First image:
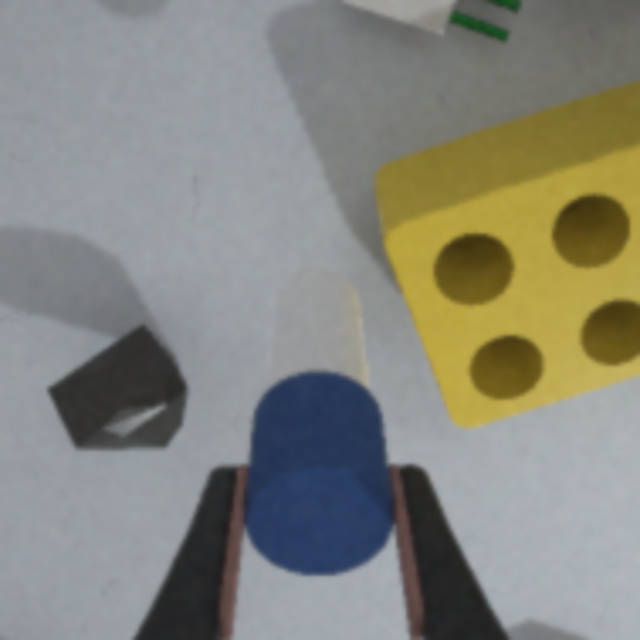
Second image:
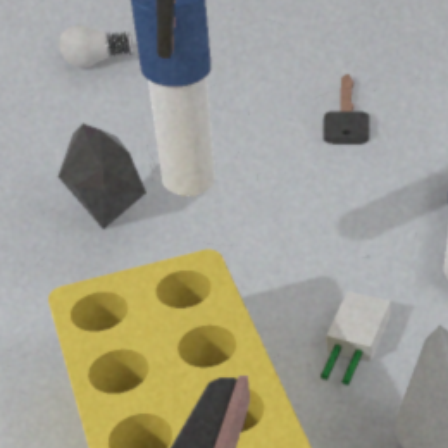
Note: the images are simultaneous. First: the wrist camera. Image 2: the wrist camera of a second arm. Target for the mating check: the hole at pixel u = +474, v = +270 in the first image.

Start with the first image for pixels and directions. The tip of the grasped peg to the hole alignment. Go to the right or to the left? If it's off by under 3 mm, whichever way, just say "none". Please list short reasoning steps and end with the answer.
Tip at (315, 303), hole at (474, 270)
Gap along the axis ≈ 16.8 mm
Pushed straight in, it lands at (315, 267)
Its miss has a component of 156.3 px to the left
Scale that way ≈ 4.45 px/mm
Offset = 156.3 / 4.45 = 35.1 mm
So: right

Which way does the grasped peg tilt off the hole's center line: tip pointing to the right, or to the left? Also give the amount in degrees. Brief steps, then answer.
Tip at (315, 303)
50 mm back along its center line: (318, 442)
If it were straight, that would be at (316, 450)
The difference has a component of 3.9 px to the right
At about 6.08 px/mm, that's 3.9 / 6.08 = 0.6 mm
Its back end leans asin(0.6 / 50) = 1° that way, so its tip points to the left
So: left, 1 degree

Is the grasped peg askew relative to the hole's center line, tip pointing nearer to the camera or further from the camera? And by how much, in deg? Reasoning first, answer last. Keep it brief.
Tip at (315, 303)
50 mm back along its center line: (318, 442)
If it were straight, that would be at (316, 450)
The difference has a component of 8.3 px nearer to the camera
At about 4.91 px/mm, that's 8.3 / 4.91 = 1.7 mm
Its back end leans asin(1.7 / 50) = 2° that way, so its tip points further from the camera
So: further, 2 degrees
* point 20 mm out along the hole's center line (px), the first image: (488, 313)
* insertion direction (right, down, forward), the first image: [0.03, -0.60, 0.80]
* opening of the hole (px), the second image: (183, 288)
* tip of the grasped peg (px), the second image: (189, 182)
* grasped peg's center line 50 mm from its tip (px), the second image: (174, 54)
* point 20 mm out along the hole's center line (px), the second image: (175, 243)
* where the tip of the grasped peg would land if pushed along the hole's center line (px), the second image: (195, 220)

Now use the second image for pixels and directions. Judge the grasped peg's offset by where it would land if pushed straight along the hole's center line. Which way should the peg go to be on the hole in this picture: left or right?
left

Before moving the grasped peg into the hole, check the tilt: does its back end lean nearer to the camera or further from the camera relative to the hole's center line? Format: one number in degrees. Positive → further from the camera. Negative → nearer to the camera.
-1
